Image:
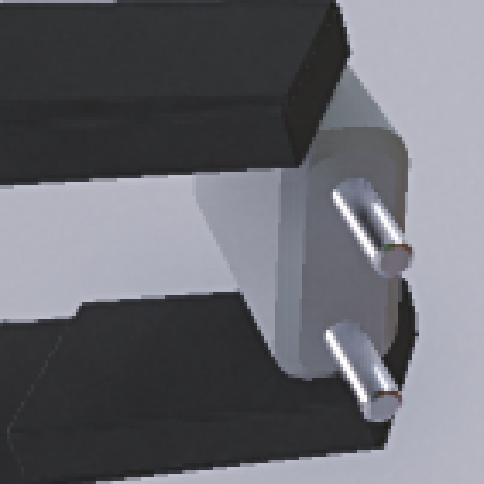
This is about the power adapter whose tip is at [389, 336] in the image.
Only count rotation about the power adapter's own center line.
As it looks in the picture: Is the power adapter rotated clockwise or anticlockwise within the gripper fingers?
Clockwise
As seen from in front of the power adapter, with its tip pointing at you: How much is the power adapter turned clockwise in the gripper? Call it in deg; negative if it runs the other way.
15
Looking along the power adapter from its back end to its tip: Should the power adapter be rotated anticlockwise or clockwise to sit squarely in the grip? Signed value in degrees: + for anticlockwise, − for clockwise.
-15
